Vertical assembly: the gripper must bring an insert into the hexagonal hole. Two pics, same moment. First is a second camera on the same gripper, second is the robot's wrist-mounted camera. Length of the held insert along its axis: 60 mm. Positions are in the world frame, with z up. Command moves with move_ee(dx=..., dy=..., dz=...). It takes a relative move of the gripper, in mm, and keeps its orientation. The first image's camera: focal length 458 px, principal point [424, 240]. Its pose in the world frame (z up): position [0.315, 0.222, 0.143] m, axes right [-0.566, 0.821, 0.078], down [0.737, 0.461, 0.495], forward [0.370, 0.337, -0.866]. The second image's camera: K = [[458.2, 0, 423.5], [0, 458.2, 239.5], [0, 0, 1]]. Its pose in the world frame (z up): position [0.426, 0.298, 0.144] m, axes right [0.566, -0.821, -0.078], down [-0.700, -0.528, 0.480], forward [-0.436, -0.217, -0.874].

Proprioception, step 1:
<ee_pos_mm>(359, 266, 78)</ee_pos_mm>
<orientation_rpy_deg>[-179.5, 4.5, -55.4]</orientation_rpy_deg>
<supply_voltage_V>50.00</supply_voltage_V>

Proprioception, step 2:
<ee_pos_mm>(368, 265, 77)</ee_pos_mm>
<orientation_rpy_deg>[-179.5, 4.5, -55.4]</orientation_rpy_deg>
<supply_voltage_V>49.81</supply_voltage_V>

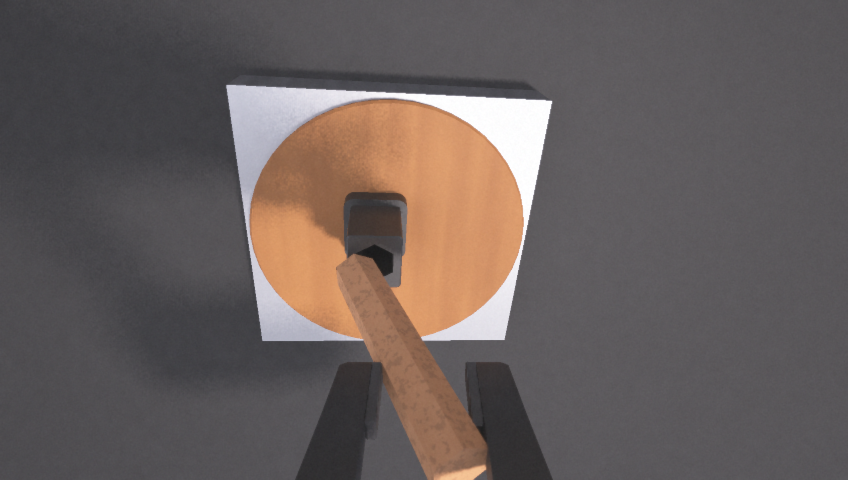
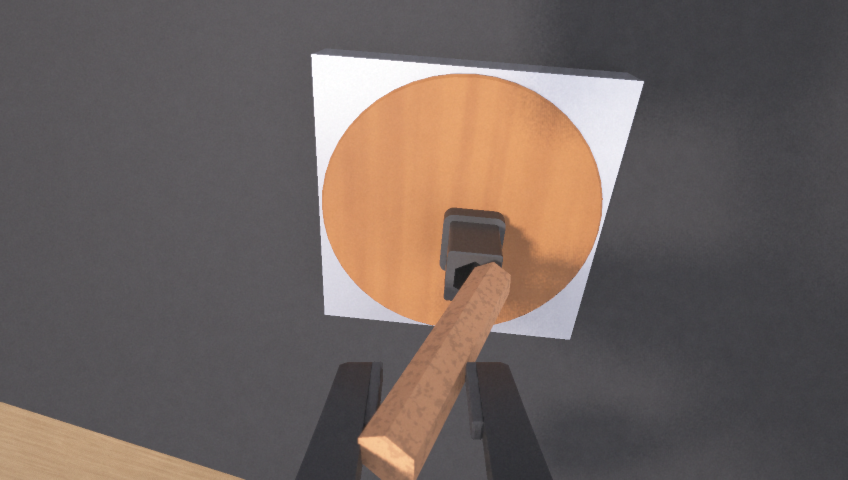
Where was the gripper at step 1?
(359, 266, 78)
